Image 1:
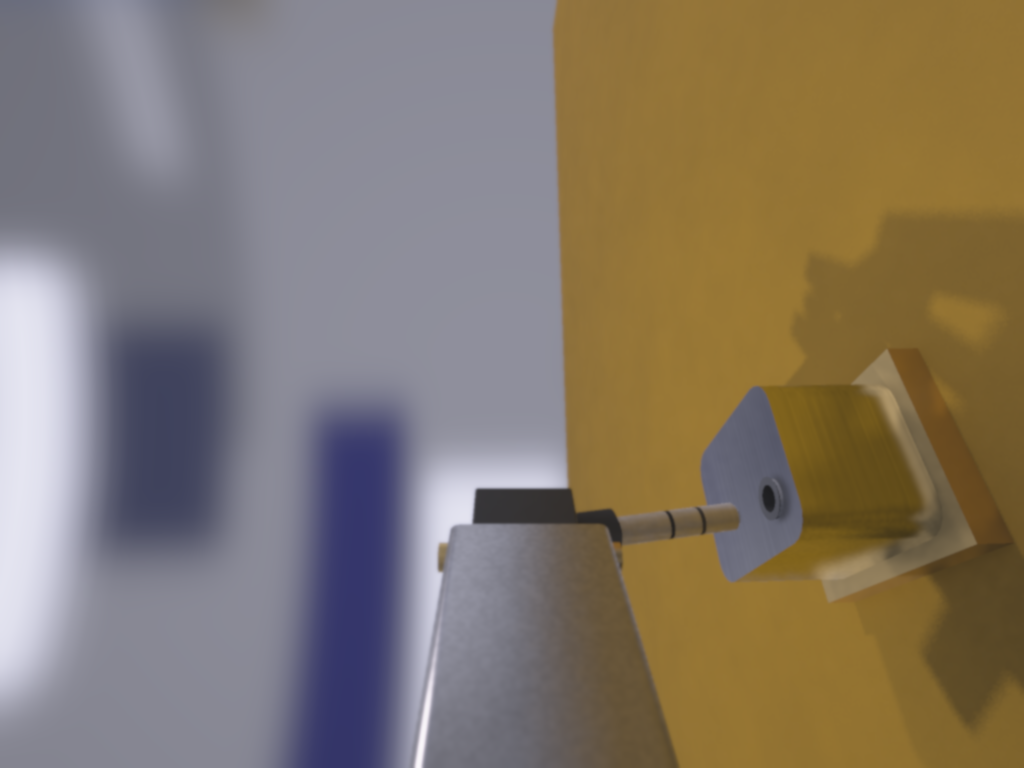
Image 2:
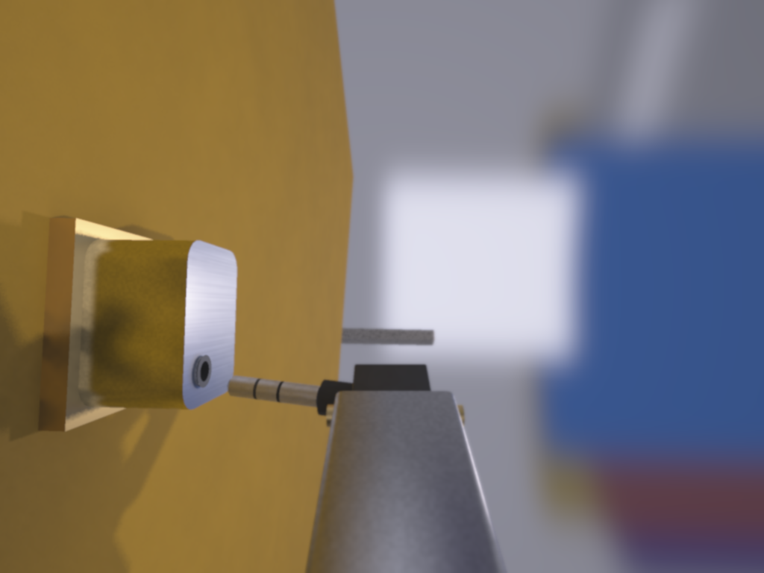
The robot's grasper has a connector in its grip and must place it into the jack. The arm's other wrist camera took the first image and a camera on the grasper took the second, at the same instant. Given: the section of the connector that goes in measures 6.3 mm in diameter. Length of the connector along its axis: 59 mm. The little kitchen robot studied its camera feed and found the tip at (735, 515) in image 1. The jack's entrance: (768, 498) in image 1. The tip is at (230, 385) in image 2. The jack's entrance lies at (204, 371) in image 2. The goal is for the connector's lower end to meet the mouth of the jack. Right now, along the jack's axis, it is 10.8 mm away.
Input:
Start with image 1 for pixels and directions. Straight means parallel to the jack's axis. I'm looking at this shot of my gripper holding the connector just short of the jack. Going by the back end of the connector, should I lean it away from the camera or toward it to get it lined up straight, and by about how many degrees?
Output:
Away from the camera, 6.2°
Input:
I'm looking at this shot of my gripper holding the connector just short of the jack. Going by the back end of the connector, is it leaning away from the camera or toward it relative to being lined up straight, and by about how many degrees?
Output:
Toward the camera, 6.2°
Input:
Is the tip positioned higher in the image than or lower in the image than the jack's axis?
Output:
lower
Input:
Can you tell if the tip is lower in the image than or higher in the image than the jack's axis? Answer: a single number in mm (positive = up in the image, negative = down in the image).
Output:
-3.9
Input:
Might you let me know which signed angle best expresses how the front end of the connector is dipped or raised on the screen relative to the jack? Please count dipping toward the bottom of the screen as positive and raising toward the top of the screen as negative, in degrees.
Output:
-5.4°
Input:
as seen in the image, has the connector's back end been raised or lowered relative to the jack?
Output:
it's been lowered.
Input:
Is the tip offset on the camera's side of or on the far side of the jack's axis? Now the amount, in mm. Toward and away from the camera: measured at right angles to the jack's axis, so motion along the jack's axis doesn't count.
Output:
camera's side, 4.9 mm
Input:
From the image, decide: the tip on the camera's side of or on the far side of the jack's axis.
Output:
camera's side
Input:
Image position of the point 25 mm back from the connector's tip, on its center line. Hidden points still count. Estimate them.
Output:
(634, 529)
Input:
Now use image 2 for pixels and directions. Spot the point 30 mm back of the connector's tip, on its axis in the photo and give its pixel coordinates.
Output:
(322, 397)
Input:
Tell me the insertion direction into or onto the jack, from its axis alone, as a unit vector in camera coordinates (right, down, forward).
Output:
[-1.00, -0.02, 0.03]
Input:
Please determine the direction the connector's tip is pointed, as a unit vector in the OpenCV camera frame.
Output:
[-0.98, -0.08, 0.16]
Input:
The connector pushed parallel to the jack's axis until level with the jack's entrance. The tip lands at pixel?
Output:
(196, 384)
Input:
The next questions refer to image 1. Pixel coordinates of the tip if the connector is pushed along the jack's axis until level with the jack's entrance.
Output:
(780, 514)
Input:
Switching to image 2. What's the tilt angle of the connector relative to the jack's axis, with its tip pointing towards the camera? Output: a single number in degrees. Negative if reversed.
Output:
-6.4
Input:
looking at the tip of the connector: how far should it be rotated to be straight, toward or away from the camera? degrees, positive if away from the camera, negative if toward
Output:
-6.4°
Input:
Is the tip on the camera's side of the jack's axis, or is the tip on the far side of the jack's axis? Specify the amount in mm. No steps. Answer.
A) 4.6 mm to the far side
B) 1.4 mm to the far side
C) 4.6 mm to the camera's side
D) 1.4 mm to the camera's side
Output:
C
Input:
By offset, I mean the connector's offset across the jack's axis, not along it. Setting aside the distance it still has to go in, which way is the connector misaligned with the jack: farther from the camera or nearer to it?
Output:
Nearer
